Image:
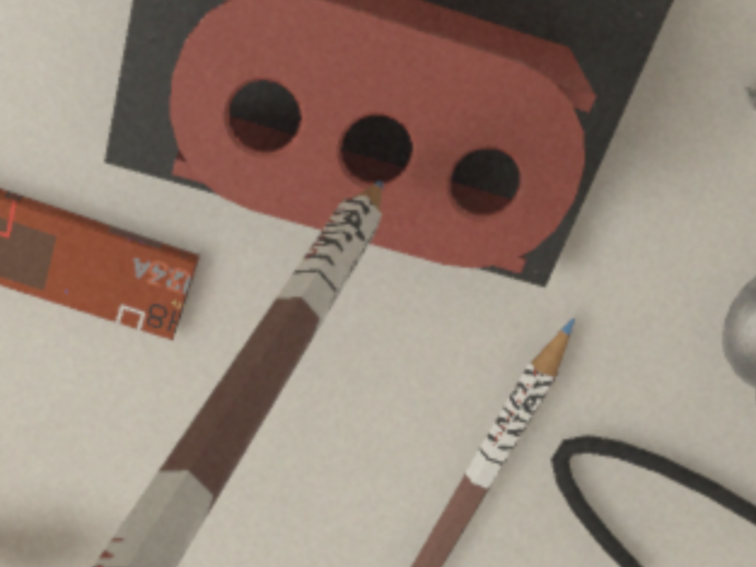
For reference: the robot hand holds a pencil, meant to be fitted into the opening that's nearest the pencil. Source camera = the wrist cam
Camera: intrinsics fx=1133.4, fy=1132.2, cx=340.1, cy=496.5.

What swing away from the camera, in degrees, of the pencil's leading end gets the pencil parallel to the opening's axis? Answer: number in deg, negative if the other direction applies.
1
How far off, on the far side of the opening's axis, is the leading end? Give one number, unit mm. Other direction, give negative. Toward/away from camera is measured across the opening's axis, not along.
4.2
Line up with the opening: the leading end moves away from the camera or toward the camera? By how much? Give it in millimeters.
Toward, 4.2 mm
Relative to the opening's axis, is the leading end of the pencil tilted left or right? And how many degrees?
Right, 16°
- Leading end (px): [380, 183]
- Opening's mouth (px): [377, 151]
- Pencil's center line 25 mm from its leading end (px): [343, 241]
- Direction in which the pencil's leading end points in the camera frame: [0.28, -0.60, 0.75]
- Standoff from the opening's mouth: 5.3 mm
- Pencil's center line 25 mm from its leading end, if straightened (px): [383, 238]
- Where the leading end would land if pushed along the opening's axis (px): [380, 173]
